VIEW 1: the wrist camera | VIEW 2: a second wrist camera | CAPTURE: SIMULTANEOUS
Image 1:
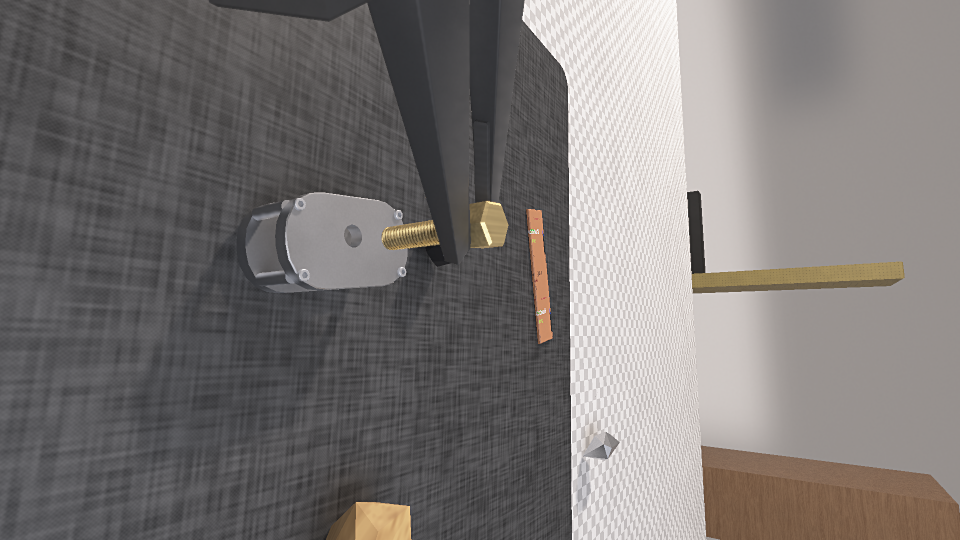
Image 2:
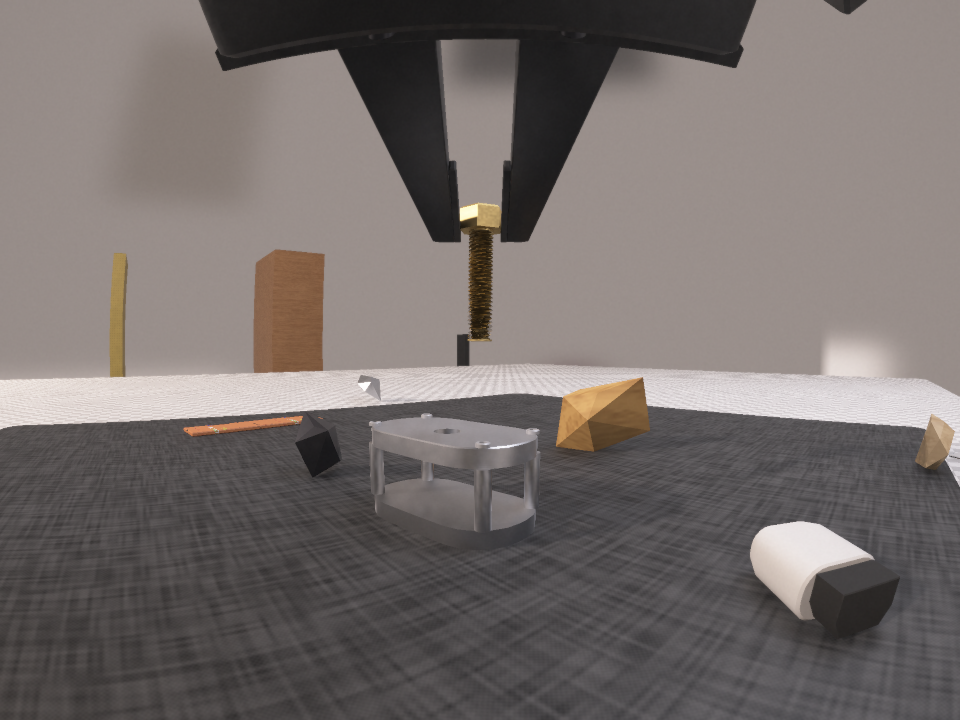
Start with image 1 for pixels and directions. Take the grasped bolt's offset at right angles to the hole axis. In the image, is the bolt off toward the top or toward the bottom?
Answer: Bottom
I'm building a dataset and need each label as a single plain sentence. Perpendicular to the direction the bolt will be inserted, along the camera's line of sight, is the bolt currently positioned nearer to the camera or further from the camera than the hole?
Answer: It is positioned nearer to the camera.
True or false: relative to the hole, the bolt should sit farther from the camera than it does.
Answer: True
